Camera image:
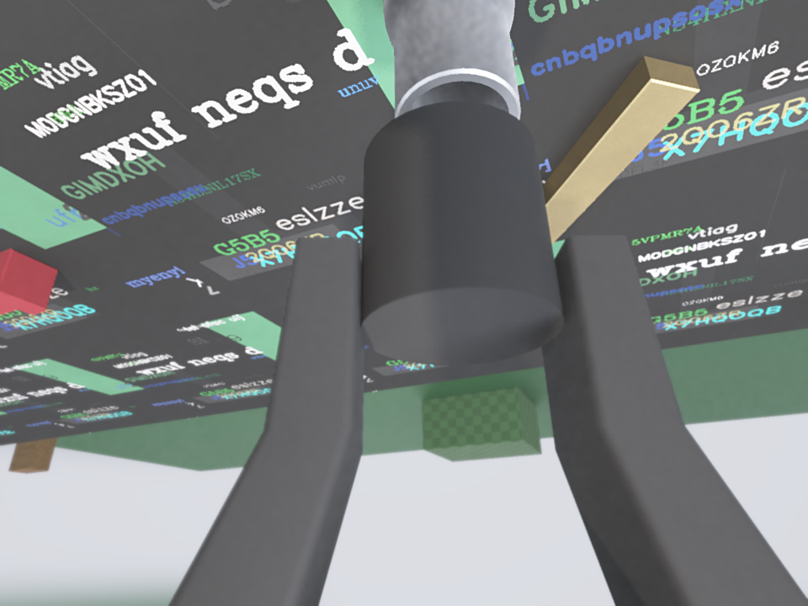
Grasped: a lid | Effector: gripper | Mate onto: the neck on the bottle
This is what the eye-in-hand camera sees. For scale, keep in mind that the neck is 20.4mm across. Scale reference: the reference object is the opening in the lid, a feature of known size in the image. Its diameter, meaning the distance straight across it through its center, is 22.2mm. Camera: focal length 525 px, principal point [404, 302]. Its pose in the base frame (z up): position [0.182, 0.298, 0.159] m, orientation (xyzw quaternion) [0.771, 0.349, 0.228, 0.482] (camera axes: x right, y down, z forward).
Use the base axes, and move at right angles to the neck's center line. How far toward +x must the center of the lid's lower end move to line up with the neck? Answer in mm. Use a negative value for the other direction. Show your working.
Move to the right ≈ 1.8 mm, along [0.54, 0.84, 0.00]
Move away from the viewer ≈ -0.5 mm, along [0.84, -0.54, 0.00]
x: 1.8 × 0.54 + -0.5 × 0.84 = 0.6 mm
=> +0.6
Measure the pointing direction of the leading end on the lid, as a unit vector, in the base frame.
[0.00, 0.00, -1.00]
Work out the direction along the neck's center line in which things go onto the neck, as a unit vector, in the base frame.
[0.00, 0.00, -1.00]
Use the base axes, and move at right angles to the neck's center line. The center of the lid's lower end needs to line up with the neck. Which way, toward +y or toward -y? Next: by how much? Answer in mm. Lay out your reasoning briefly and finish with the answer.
Move to the right ≈ 1.8 mm, along [0.54, 0.84, 0.00]
Move away from the viewer ≈ -0.5 mm, along [0.84, -0.54, 0.00]
y: 1.8 × 0.84 + -0.5 × -0.54 = 1.8 mm
=> 1.8 mm +y
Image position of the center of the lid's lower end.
[449, 166]
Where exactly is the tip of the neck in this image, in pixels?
[457, 122]
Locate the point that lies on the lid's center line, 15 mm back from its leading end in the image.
[454, 247]
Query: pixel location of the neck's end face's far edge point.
[459, 162]
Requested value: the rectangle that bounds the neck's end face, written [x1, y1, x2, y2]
[397, 73, 517, 162]
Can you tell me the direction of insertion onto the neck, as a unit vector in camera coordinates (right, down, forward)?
[-0.02, -0.90, 0.43]
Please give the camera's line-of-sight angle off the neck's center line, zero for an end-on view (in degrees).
46
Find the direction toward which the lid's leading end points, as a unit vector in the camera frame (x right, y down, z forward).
[-0.02, -0.90, 0.43]
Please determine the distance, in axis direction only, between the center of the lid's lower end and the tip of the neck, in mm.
8.3
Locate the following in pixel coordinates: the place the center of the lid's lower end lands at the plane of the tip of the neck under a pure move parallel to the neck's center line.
[446, 126]
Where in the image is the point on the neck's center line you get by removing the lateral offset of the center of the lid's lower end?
[460, 162]
